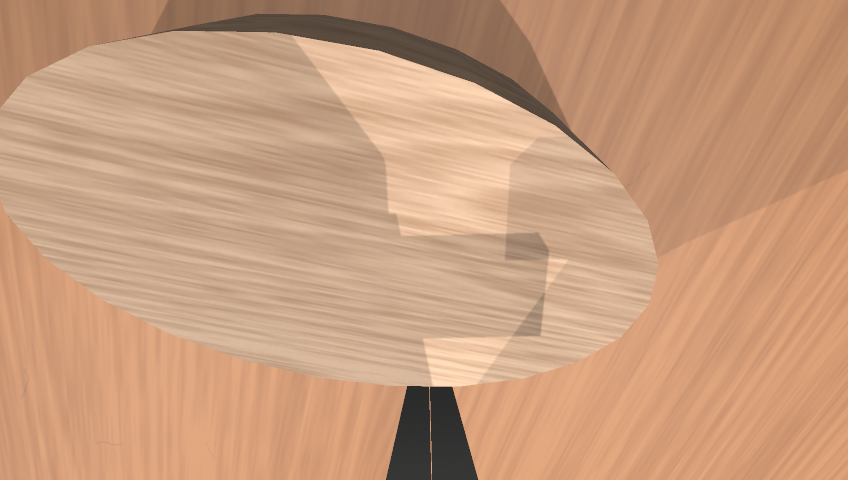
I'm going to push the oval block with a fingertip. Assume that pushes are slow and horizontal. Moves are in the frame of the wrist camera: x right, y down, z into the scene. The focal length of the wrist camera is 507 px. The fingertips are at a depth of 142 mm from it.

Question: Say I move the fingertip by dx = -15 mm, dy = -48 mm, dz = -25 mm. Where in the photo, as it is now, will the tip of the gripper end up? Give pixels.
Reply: [365, 214]

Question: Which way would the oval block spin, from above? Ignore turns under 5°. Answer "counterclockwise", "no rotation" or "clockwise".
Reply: no rotation
